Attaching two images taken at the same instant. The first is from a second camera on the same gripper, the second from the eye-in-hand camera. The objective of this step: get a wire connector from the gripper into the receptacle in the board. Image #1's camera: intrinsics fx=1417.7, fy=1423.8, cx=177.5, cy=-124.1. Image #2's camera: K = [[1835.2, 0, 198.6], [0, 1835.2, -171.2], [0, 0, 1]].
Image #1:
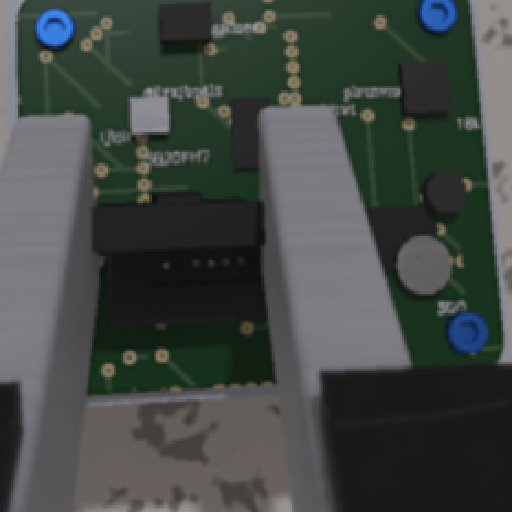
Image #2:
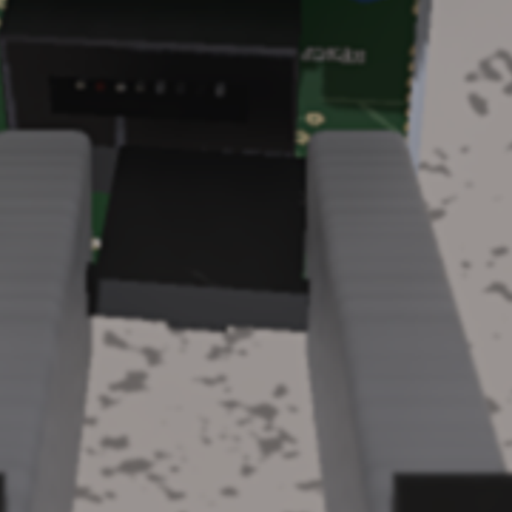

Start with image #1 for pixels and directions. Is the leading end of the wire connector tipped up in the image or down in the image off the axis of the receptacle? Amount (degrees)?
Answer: up, 4°

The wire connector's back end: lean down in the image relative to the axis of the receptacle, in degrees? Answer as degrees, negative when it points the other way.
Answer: 4

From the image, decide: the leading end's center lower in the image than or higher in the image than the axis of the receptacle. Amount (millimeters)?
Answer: higher, 5.6 mm

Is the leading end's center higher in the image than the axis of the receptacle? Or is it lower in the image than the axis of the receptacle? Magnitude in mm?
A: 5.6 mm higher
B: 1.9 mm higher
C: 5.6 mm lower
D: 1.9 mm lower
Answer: A

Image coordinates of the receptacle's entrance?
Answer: (219, 262)

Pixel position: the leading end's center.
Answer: (167, 218)

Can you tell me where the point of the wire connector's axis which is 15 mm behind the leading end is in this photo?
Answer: (177, 224)

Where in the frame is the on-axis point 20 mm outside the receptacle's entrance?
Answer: (235, 264)

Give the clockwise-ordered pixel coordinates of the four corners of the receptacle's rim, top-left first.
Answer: (143, 245), (292, 238), (295, 279), (145, 287)

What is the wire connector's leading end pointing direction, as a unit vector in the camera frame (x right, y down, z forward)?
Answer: [-0.08, 0.18, 0.98]

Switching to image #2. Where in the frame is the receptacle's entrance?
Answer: (148, 99)

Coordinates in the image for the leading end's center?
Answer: (214, 165)

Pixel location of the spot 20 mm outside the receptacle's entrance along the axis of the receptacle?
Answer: (125, 257)

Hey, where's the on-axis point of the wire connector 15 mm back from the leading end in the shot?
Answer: (199, 277)

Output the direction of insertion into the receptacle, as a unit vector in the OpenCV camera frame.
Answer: [0.08, -0.60, 0.80]

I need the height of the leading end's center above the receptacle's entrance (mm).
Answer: 2.8 mm

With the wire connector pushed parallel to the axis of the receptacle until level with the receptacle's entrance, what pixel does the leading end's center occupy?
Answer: (217, 145)

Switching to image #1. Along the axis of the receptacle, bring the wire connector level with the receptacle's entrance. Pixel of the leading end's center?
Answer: (166, 218)

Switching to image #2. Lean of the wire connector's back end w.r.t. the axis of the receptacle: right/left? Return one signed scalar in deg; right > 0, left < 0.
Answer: -1
